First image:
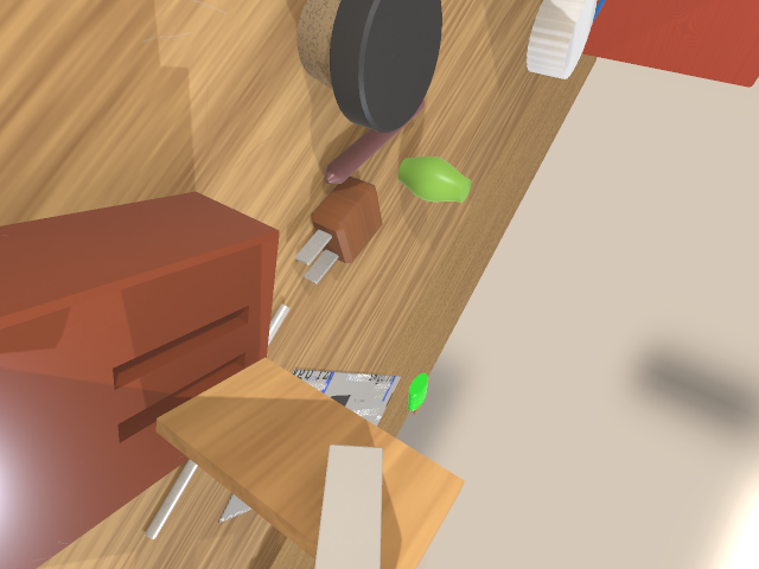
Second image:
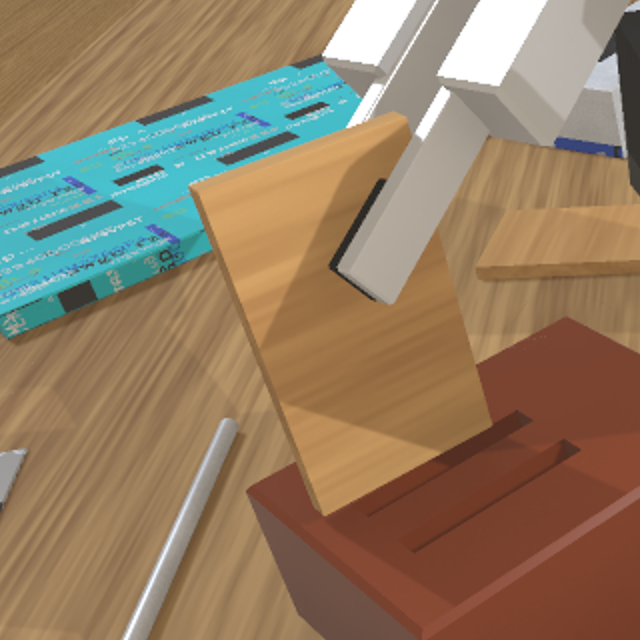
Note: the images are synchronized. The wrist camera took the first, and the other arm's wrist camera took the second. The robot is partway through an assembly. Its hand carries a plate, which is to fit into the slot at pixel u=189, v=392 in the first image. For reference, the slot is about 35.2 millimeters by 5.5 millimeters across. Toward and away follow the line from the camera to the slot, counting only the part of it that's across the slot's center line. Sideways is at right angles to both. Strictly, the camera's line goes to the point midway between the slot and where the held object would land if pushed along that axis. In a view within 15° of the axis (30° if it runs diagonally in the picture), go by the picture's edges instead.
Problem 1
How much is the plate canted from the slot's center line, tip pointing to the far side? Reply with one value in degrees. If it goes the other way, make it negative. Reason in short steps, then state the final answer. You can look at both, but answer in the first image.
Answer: If it were straight, the plate would be seen about 57° from end-on
It's seen about 57° from end-on
Its back end leans 57 - 57 = 0°
=> 0
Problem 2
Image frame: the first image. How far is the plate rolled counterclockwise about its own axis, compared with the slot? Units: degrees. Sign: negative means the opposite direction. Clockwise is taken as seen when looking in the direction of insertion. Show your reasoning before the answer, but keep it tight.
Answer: Across its tip, its midline runs from (155, 424) to (264, 362)
Matched to the slot, that would run from (155, 427) to (264, 360)
So it's rolled about 3° clockwise
=> -3
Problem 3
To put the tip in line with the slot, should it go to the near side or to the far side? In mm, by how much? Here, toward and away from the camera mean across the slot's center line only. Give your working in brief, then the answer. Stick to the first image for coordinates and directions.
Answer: The first image: tip at (216, 390), slot at (189, 392)
The second image: tip at (406, 465), slot at (446, 461)
Let g be the gap along the axis, d the offset away from the first image's camera, and s the offset downward in the first image
s ≈ -3.9 mm
In the first image it looks 4.7 mm out along the axis: 0.82 g + 0.58 d + 0.01 s = 4.7
In the second image it looks -6.7 mm across the axis (right is positive): -0.86 d + 0.52 s = -6.7
Solving: g = 1.9 mm, d = 5.4 mm
=> Near side, 5.4 mm
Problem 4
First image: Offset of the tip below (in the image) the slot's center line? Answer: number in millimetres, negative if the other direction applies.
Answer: -3.9
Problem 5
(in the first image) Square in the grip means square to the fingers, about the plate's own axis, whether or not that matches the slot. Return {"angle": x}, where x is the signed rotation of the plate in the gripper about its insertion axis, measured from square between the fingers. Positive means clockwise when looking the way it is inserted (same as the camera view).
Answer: {"angle": 16}
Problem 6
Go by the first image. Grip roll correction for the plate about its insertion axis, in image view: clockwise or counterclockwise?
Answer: counterclockwise
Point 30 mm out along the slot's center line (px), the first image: (284, 460)
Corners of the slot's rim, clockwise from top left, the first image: (117, 424), (245, 352), (244, 368), (119, 443)
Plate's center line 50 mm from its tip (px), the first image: (382, 505)
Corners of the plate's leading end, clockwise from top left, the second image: (314, 507), (481, 418), (492, 426), (324, 517)
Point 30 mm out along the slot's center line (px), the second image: (403, 321)
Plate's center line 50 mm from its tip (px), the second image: (324, 217)
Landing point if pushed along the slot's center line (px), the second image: (409, 474)
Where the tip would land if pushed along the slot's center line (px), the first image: (211, 386)
